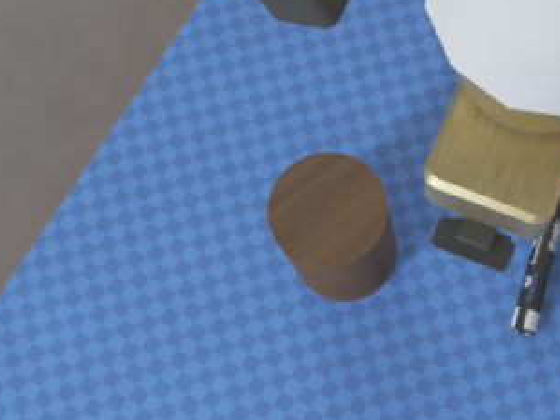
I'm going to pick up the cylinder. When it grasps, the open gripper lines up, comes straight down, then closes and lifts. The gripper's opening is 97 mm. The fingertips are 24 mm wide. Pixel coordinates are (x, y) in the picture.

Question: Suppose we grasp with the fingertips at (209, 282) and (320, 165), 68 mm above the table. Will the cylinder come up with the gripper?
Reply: No.
